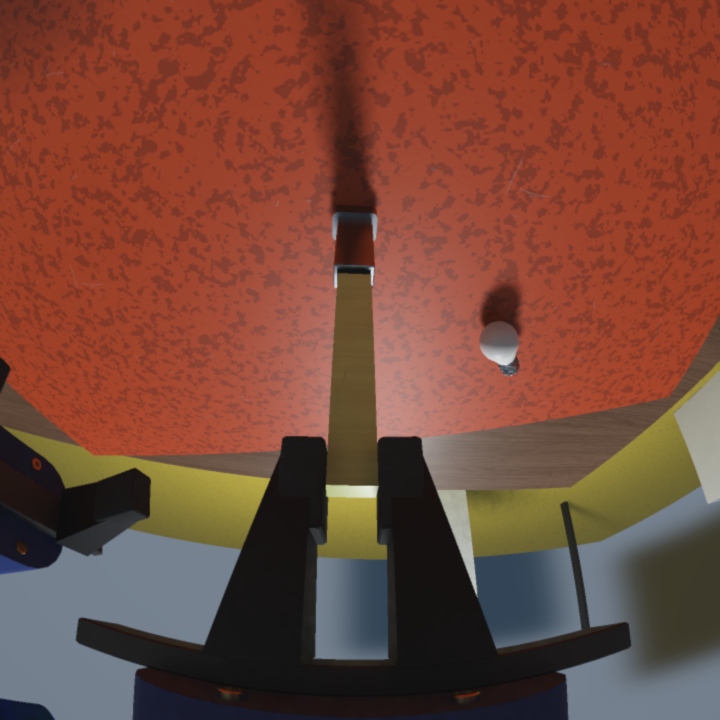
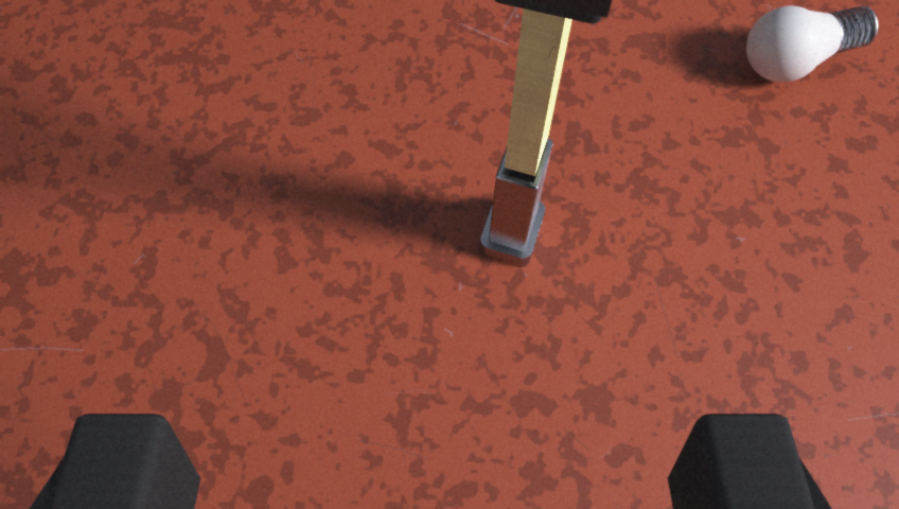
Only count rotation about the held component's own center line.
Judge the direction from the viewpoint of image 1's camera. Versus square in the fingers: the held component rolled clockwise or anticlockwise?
Clockwise
